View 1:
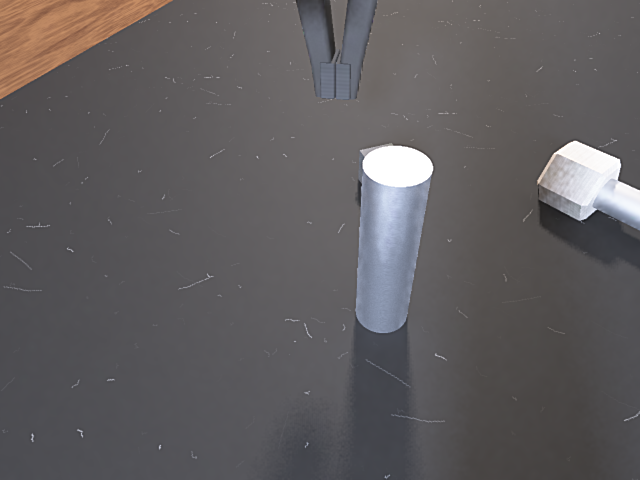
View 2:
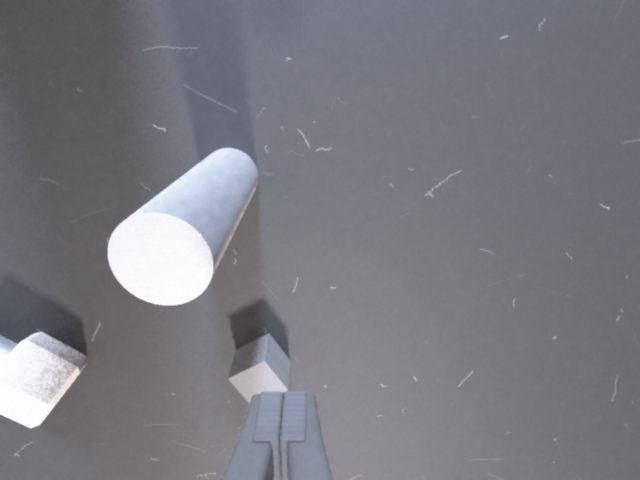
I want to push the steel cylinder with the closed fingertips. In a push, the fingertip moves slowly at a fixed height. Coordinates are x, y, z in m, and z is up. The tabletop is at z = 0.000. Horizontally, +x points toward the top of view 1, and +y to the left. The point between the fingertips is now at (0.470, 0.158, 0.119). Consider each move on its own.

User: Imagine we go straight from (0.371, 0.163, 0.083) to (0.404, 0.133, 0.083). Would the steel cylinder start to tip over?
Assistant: Yes.

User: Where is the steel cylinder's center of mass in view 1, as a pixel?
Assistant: (388, 249)

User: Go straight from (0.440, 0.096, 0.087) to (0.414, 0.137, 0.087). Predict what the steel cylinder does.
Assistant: It starts to tip over.
